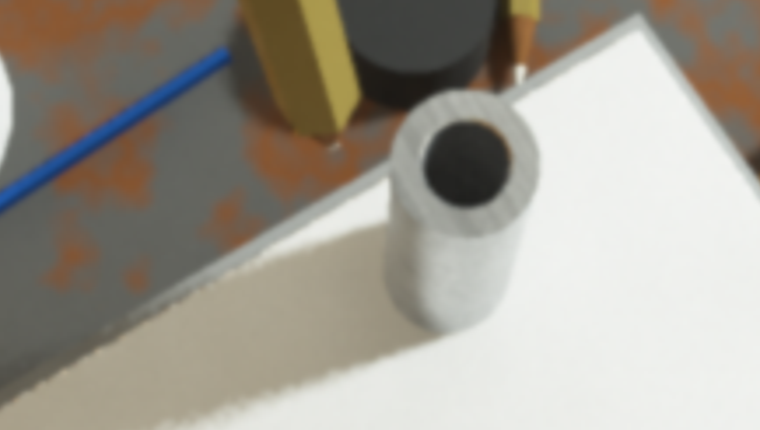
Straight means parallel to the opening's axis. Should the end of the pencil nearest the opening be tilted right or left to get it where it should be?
left

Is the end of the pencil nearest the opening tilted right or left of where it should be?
right

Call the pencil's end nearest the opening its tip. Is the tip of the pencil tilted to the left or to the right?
The tip is tilted to the right.

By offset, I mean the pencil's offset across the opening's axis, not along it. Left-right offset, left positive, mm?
16.7 mm

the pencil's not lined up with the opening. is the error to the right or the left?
to the left

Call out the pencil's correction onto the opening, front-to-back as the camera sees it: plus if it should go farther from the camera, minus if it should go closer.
+2.7 mm

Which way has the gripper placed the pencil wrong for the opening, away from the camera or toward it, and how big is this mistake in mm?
Toward the camera, 2.7 mm.
